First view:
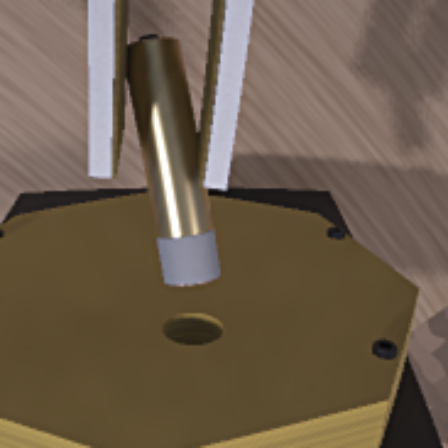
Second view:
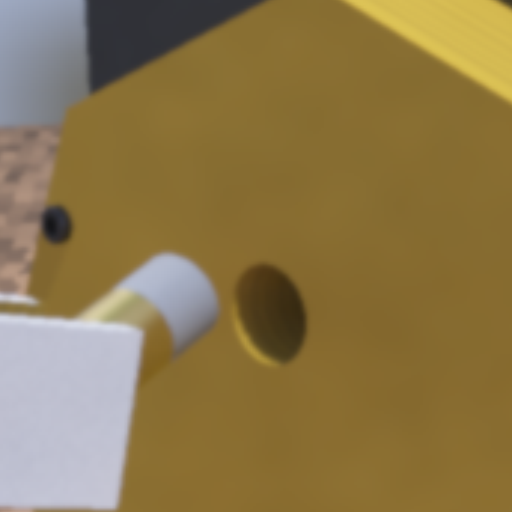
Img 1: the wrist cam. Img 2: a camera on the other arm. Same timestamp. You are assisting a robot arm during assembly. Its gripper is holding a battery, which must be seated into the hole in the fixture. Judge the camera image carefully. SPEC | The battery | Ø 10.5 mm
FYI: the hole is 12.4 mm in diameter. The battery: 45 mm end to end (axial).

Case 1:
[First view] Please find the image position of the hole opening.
[192, 328]
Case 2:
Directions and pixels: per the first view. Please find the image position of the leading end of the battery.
[192, 279]
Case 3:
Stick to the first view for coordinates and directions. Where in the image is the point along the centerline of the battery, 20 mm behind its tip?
[174, 172]
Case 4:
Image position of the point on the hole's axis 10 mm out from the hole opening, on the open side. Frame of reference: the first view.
[192, 284]
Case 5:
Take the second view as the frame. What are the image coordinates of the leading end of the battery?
[183, 293]
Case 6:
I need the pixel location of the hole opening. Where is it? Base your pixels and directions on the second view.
[268, 314]
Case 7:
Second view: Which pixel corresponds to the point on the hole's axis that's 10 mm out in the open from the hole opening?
[208, 331]
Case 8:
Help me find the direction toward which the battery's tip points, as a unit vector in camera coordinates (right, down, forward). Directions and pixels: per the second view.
[0.60, -0.48, 0.64]
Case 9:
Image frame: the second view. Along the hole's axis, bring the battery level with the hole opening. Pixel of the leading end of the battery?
[267, 271]
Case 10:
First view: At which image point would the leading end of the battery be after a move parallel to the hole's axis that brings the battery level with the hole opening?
[192, 342]
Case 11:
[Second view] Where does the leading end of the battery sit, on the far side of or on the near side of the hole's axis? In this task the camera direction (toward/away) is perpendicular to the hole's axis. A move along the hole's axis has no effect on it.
near side
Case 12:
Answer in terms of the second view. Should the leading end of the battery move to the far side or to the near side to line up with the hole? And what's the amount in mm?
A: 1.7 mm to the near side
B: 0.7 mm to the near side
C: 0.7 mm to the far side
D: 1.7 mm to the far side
D
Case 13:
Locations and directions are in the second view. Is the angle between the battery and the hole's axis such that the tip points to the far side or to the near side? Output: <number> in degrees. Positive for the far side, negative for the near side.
+3
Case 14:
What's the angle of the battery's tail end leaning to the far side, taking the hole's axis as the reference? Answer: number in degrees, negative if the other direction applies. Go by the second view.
-3
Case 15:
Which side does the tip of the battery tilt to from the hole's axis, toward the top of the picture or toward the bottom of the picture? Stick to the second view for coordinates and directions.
up
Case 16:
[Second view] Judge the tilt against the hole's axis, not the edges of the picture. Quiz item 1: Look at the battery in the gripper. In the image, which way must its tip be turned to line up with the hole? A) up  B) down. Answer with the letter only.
B
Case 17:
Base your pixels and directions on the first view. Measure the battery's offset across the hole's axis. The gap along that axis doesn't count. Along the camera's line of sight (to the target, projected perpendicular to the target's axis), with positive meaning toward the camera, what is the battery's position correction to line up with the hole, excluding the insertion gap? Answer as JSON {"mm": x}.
{"mm": -5.2}
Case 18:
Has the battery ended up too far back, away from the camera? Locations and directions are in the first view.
No
